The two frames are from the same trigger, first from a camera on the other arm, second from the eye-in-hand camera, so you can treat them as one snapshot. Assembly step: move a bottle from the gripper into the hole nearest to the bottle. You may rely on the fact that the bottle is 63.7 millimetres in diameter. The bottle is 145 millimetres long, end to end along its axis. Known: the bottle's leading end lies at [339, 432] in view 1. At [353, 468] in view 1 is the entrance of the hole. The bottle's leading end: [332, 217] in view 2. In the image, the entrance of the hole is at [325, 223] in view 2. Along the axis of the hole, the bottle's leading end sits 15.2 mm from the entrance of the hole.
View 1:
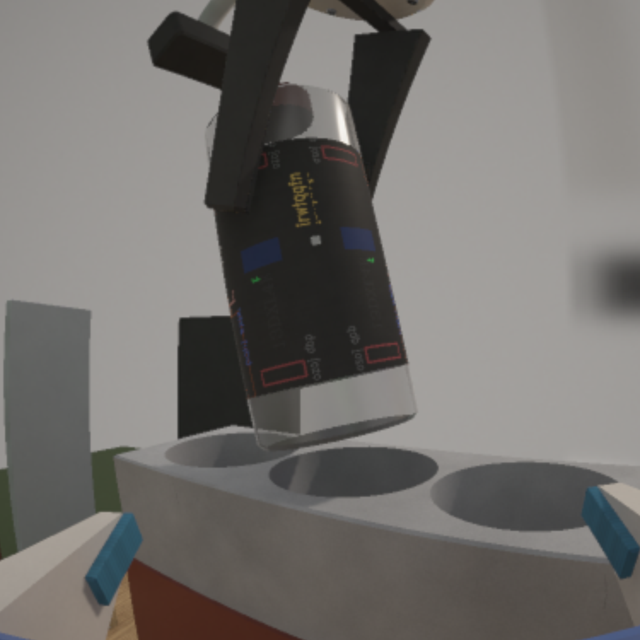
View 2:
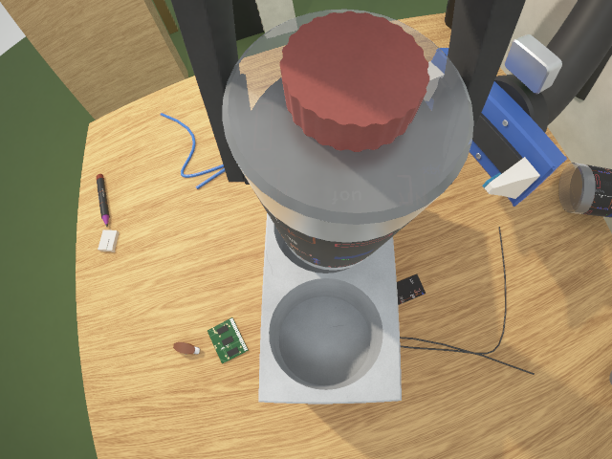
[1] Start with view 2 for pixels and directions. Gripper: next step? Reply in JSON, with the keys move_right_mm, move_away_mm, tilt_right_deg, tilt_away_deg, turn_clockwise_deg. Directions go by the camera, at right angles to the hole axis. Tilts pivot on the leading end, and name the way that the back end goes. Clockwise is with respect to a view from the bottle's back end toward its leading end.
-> {"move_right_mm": -4.2, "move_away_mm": 2.9, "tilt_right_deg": -1, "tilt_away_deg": 12, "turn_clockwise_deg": 0}
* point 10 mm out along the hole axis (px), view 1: [352, 443]
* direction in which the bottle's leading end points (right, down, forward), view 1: [0.21, 0.98, 0.00]
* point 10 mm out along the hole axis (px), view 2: [325, 216]
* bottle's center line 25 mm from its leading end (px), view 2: [334, 207]
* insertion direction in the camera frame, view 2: [0.02, 0.41, 0.91]
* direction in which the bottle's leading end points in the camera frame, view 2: [0.02, 0.21, 0.98]
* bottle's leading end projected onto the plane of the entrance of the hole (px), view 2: [331, 227]
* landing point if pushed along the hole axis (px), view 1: [341, 469]
